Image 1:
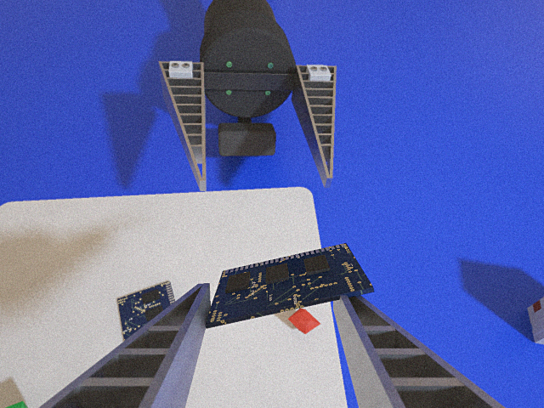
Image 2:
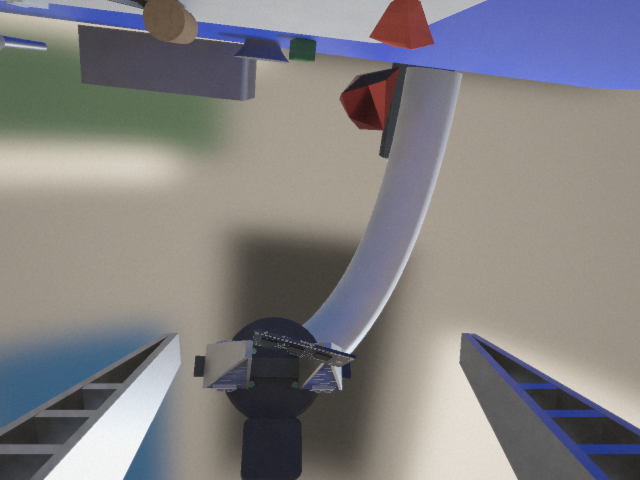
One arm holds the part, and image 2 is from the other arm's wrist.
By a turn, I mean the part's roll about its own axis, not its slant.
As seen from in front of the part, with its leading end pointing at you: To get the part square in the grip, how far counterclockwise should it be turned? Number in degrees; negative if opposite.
13

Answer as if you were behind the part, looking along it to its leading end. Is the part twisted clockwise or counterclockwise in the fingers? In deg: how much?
counterclockwise, 13°

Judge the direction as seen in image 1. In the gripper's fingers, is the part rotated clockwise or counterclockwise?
counterclockwise
